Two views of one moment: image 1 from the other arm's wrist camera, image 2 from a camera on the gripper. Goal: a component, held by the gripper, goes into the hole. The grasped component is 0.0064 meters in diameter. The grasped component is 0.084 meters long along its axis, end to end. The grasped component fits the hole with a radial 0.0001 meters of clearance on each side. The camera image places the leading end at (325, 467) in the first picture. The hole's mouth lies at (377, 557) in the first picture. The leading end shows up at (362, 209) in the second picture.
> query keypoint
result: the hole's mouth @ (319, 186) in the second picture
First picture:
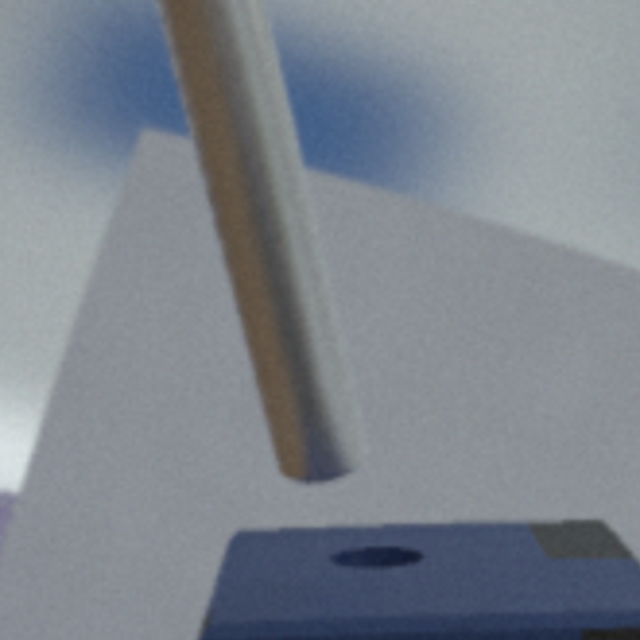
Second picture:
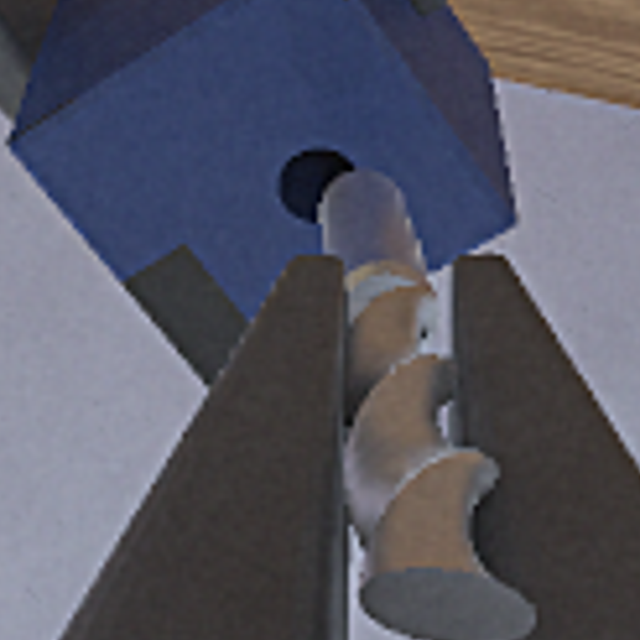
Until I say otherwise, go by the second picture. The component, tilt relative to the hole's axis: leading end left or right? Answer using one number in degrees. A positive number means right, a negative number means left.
-1
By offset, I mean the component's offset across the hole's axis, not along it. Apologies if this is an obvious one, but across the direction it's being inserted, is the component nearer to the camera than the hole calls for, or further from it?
nearer
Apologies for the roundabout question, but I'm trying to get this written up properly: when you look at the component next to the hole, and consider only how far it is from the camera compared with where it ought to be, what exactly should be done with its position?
Move it farther from the camera
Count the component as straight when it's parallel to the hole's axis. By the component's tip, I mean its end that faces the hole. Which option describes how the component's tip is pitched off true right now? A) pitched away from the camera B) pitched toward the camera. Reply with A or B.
A
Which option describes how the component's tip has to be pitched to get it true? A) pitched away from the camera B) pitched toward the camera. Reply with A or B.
B
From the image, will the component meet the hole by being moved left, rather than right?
Yes
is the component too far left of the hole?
no
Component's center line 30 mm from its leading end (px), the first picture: (221, 47)
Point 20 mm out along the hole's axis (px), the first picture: (370, 270)
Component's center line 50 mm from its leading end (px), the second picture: (396, 369)
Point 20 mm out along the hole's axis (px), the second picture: (317, 313)
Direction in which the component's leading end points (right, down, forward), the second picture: [-0.03, -0.26, 0.96]
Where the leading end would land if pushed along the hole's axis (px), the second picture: (361, 173)
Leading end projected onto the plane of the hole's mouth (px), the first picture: (328, 556)
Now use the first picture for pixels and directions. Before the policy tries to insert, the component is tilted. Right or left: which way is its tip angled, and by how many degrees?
Right, 11 degrees
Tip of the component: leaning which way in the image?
Right
